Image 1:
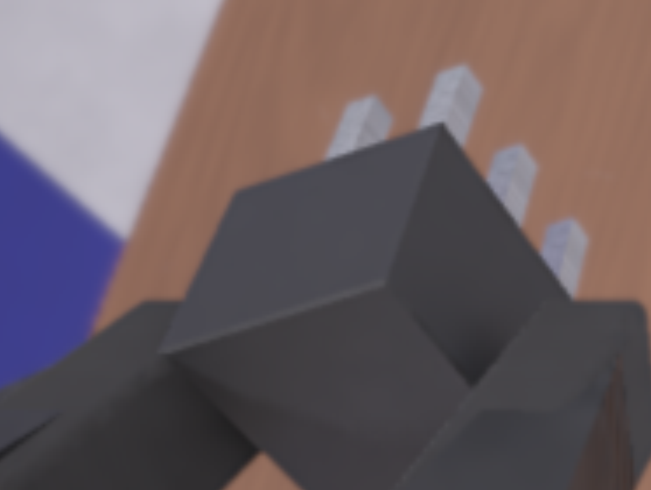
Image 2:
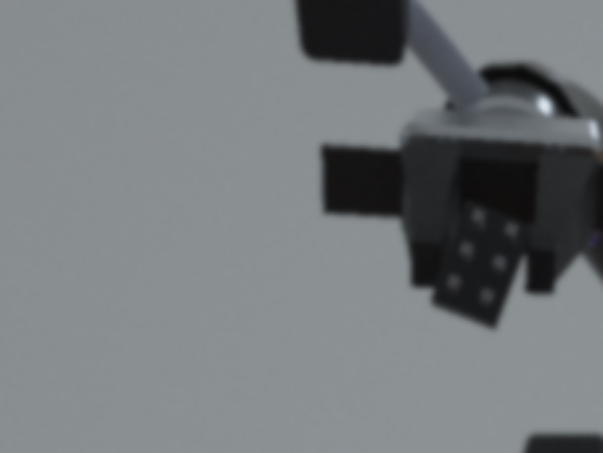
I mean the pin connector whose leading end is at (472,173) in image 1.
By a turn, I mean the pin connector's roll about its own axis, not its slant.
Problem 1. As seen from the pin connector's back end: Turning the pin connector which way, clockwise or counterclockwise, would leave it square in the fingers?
clockwise

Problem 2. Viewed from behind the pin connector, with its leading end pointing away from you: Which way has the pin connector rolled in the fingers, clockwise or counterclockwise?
counterclockwise

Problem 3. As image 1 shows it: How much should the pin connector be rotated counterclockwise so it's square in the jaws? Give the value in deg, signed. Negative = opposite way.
-18

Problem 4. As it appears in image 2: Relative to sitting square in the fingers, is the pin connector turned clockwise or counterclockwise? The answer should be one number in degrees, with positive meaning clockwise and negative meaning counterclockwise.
18
